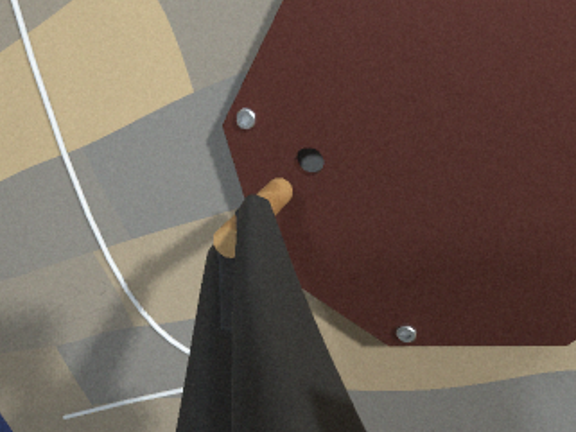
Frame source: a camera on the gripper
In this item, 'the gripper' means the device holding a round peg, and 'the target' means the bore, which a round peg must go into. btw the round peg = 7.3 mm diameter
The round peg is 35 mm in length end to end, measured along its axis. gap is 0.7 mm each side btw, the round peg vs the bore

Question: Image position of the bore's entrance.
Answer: (308, 161)
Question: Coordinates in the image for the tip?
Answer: (279, 190)
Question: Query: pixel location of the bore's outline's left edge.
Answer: (294, 159)
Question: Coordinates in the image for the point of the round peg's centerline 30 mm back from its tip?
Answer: (236, 234)
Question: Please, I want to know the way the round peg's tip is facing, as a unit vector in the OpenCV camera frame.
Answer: [0.44, -0.42, 0.79]
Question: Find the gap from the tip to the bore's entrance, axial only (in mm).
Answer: 15.9 mm
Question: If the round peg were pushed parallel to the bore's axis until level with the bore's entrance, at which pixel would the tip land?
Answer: (296, 170)
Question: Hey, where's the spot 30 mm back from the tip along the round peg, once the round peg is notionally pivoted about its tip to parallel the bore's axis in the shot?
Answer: (239, 241)
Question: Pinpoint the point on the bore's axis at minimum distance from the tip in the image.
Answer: (293, 181)
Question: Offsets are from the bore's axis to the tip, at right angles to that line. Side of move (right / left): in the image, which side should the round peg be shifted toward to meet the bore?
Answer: Right
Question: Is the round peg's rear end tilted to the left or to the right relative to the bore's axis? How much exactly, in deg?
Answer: Left, 1.6°
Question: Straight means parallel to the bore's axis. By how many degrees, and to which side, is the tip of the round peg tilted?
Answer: 1.6° to the right
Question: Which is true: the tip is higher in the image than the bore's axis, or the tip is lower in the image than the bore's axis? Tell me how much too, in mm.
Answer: Lower, 3.2 mm
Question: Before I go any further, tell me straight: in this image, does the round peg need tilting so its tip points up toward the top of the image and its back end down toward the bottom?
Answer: Yes
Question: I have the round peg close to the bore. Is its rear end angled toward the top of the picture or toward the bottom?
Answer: Top
